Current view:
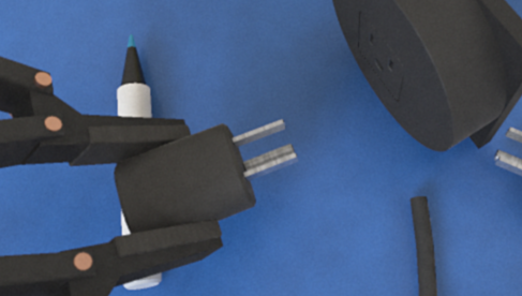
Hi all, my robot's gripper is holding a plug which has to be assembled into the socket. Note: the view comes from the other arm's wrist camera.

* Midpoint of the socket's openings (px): (379, 58)
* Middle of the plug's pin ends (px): (292, 144)
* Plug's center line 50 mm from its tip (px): (151, 198)
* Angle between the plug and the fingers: 47°
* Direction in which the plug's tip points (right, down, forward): [0.92, -0.34, 0.17]
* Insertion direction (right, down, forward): [0.84, -0.49, 0.25]
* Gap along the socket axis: 45 mm
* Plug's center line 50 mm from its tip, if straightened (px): (160, 223)
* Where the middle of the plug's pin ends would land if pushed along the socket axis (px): (397, 81)
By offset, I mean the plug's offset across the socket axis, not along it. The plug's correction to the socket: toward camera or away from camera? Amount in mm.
Away from camera, 4 mm.
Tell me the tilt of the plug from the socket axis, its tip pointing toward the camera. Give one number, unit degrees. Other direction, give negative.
5
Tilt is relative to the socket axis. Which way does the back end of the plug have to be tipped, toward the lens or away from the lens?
Toward the lens
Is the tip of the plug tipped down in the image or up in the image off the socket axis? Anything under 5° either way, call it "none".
Down
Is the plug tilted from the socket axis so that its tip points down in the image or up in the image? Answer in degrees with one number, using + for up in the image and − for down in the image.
-10
